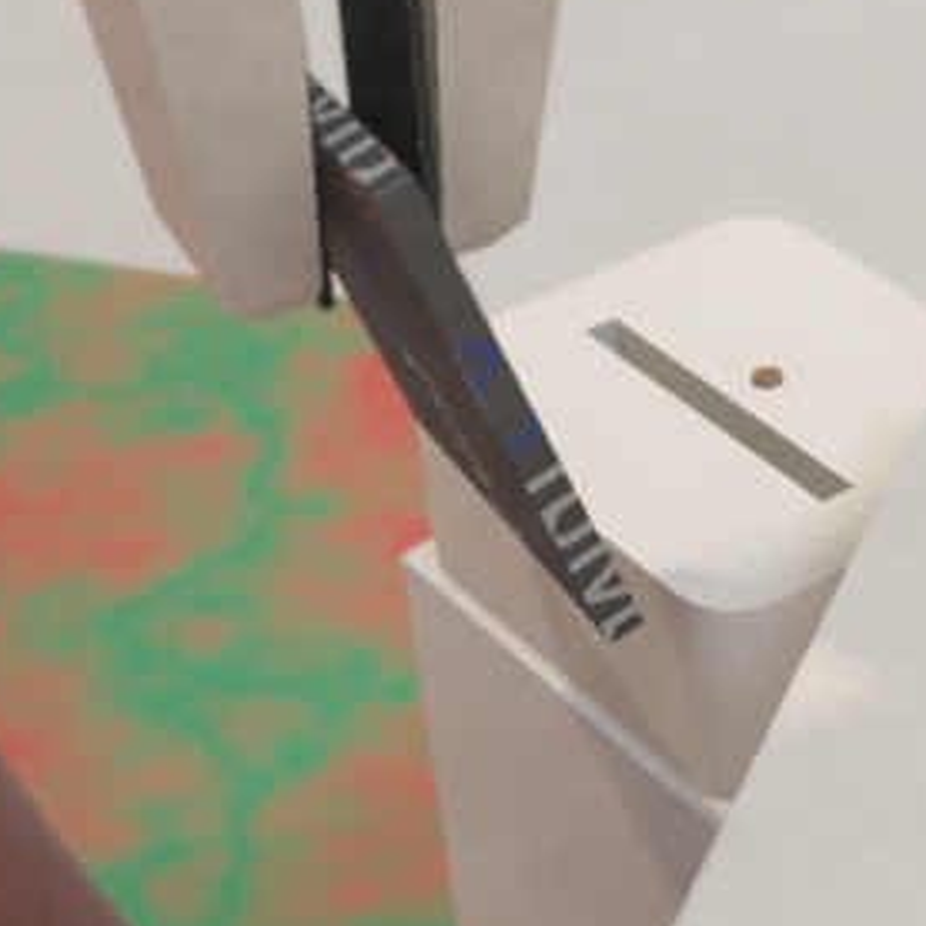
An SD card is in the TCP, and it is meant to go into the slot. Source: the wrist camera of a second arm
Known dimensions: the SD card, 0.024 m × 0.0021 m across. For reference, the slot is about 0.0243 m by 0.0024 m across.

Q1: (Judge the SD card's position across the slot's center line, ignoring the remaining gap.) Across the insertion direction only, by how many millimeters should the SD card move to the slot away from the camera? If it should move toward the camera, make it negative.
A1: +13.0 mm
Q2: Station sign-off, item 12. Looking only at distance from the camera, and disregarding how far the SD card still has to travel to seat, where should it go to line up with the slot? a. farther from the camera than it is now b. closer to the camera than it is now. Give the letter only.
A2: a
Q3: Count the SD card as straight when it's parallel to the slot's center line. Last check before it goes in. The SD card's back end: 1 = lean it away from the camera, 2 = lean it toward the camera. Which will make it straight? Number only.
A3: 1
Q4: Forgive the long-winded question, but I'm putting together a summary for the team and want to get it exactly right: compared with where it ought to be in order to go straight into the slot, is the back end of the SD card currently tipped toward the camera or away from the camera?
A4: Toward
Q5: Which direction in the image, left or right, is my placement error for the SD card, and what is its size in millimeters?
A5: Left, 11.2 mm
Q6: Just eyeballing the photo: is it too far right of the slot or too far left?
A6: It's too far left.
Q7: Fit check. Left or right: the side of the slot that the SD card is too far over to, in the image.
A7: Left
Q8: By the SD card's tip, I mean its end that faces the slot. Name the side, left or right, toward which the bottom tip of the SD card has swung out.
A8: right
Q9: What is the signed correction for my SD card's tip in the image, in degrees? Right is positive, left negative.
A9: -15°
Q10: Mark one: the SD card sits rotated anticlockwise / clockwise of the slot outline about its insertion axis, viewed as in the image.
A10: clockwise
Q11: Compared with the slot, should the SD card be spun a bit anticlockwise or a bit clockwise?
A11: anticlockwise
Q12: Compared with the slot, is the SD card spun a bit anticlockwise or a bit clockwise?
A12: clockwise
